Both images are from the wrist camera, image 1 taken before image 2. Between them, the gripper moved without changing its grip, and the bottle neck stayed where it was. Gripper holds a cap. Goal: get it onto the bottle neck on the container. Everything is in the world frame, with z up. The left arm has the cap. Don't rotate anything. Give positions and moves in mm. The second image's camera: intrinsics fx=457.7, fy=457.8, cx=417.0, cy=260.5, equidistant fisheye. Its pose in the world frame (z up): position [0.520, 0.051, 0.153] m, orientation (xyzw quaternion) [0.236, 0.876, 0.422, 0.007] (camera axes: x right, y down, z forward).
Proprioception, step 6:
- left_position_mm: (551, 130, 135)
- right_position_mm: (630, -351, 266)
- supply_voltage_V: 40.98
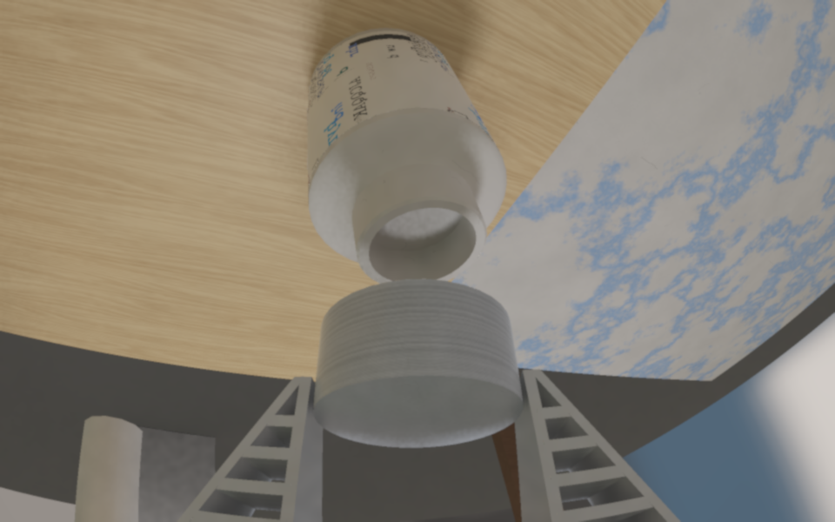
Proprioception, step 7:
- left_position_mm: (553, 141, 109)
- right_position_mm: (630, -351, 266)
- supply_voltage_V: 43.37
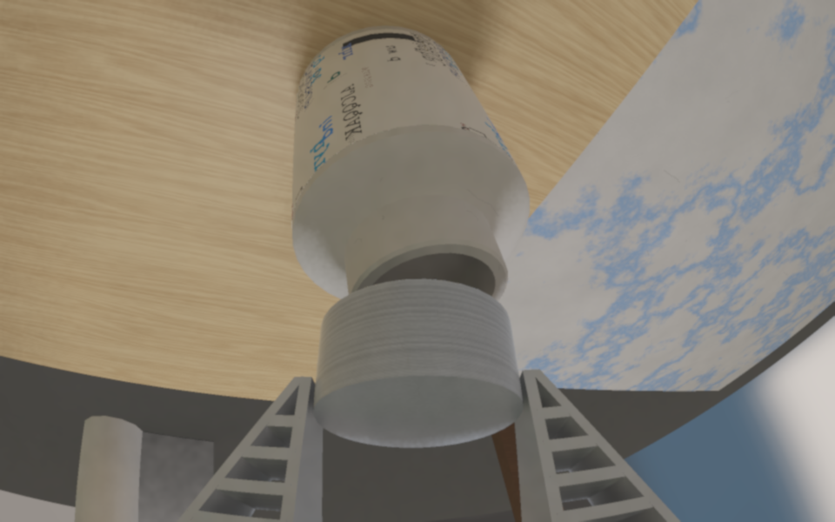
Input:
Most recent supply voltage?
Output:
43.37 V
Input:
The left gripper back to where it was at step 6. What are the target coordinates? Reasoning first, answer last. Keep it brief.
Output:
Now at (553, 141, 109)
Move by (-2, -11, 26)
x: 553 - 2 = 551
y: 141 - 11 = 130
z: 109 + 26 = 135
Answer: (551, 130, 135)
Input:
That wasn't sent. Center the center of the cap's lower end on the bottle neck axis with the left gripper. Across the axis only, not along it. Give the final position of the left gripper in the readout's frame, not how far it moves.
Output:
(547, 141, 109)
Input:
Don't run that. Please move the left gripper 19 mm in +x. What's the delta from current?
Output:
(19, 0, 0)
